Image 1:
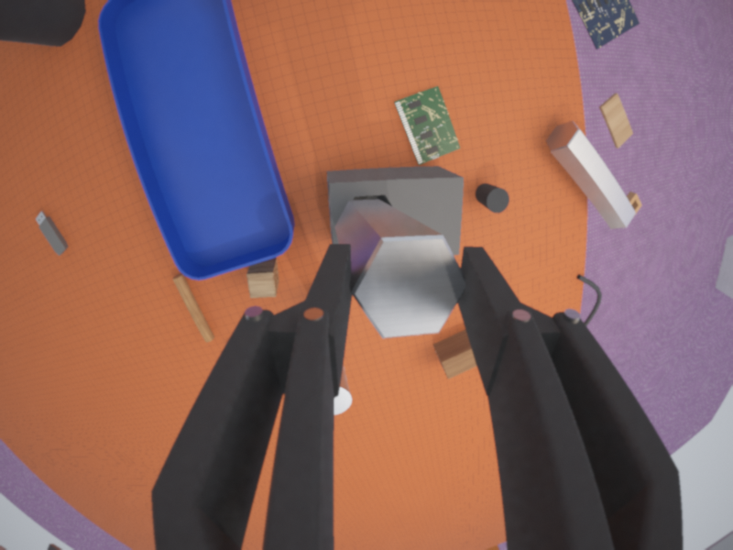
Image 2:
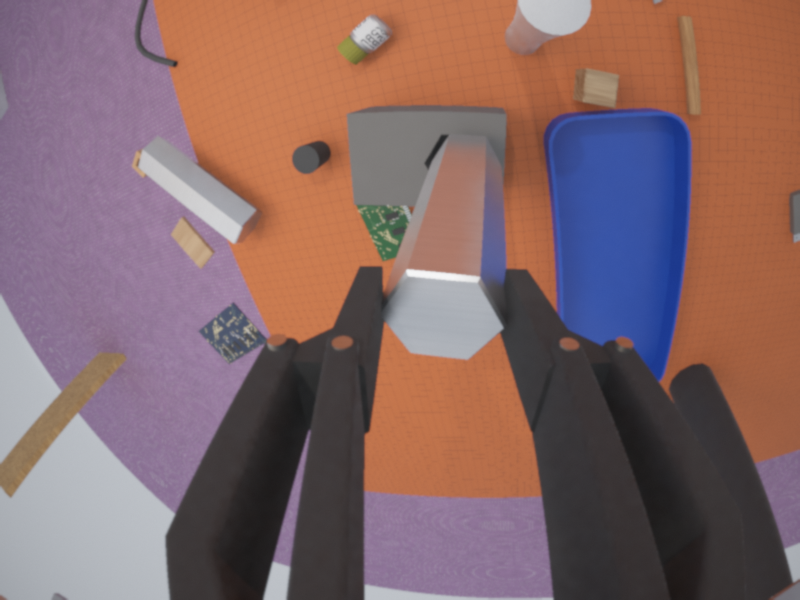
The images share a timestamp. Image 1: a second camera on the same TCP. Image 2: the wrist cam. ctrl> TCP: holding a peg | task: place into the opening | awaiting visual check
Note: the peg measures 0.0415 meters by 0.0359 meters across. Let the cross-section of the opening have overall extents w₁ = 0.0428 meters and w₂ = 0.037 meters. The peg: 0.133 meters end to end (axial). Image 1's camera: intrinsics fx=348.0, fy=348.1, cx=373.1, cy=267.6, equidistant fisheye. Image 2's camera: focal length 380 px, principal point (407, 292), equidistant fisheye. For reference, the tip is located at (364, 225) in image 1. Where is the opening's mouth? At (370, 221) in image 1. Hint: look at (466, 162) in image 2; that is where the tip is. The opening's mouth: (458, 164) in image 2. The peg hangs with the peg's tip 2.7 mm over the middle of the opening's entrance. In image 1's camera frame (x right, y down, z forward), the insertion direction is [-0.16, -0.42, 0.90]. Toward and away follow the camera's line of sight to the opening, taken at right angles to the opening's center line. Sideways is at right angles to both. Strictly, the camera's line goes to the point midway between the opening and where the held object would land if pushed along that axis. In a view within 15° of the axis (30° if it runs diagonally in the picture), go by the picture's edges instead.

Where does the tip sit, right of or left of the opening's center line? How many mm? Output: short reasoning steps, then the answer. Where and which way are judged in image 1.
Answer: Tip at (364, 225), opening at (370, 221)
Gap along the axis ≈ 2.7 mm
Pushed straight in, it lands at (363, 224)
Its miss has a component of 7.5 px left
Scale that way ≈ 1.41 px/mm
Offset = 7.5 / 1.41 = 5.3 mm
Answer: Left, 5.3 mm
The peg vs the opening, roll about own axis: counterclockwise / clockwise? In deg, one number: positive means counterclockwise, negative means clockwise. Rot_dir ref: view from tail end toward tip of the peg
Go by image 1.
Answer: -2
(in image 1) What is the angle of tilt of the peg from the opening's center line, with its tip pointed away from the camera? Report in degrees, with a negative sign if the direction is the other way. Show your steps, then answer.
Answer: Tip at (364, 225)
50 mm back along its center line: (375, 239)
If it were straight, that would be at (376, 252)
The difference has a component of 11.3 px towards the camera
At about 1.63 px/mm, that's 11.3 / 1.63 = 6.9 mm
Its tail end leans asin(6.9 / 50) = 8° that way, so its tip points away from the camera
Answer: 8
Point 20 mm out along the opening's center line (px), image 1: (375, 230)
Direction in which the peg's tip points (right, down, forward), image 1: [-0.15, -0.28, 0.95]
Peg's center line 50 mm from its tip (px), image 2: (461, 199)
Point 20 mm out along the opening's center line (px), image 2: (456, 172)
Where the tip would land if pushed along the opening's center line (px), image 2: (467, 161)
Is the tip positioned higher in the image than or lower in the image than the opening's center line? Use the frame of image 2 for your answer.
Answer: Higher
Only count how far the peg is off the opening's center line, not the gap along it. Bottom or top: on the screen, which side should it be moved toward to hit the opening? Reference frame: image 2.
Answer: bottom
